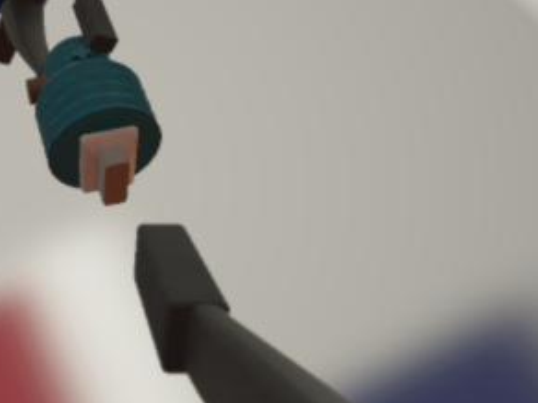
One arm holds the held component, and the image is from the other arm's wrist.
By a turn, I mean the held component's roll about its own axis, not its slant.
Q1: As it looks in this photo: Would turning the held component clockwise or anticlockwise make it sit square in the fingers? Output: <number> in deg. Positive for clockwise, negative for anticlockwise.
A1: +26.6
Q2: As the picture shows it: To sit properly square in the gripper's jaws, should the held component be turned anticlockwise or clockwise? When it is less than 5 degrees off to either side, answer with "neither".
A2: clockwise
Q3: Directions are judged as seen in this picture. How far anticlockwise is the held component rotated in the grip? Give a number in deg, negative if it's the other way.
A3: +26.6
